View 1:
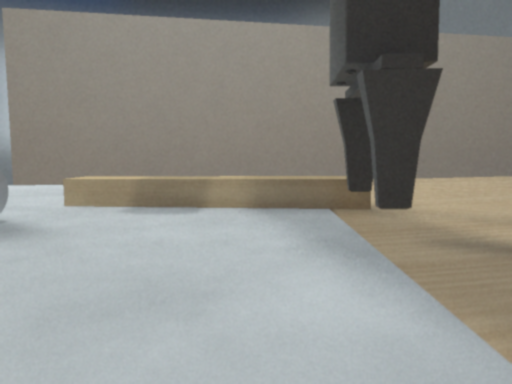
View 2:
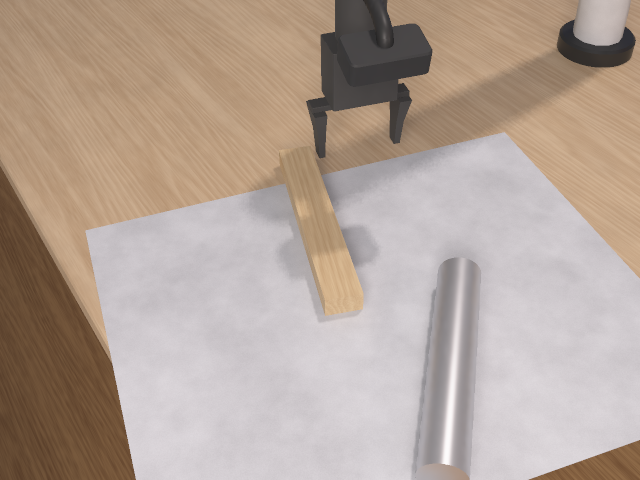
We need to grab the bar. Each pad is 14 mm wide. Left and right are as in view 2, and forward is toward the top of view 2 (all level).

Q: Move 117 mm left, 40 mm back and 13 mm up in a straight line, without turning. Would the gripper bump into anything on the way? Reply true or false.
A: true
